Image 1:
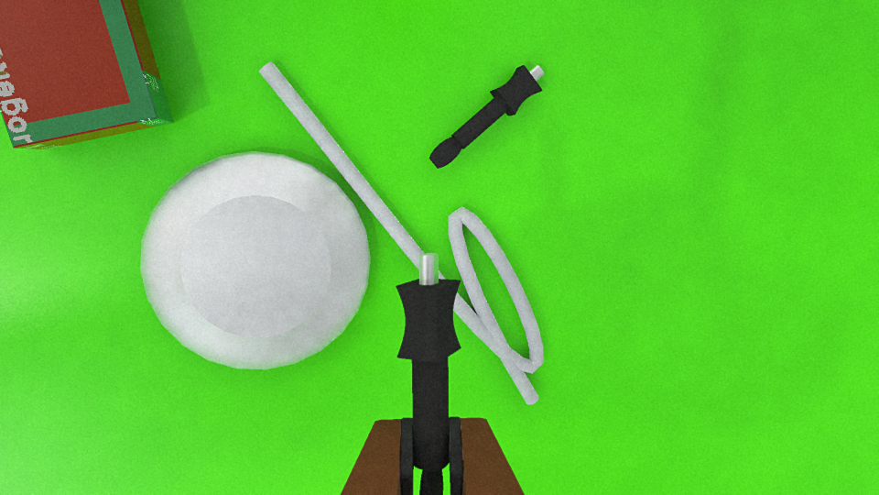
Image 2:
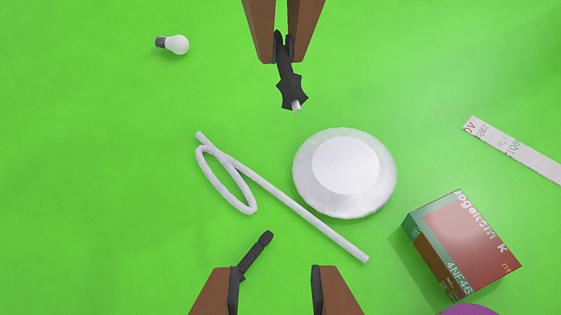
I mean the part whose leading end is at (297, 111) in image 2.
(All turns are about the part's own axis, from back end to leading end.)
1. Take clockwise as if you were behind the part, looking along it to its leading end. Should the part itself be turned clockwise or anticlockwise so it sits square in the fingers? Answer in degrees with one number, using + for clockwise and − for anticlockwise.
25
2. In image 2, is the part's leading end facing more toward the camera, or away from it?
toward
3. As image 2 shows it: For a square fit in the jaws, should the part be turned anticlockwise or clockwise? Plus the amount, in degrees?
anticlockwise, 25°
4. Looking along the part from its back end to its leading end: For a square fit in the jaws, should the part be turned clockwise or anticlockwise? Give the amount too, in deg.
clockwise, 25°
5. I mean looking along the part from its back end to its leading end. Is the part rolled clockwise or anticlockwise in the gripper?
anticlockwise
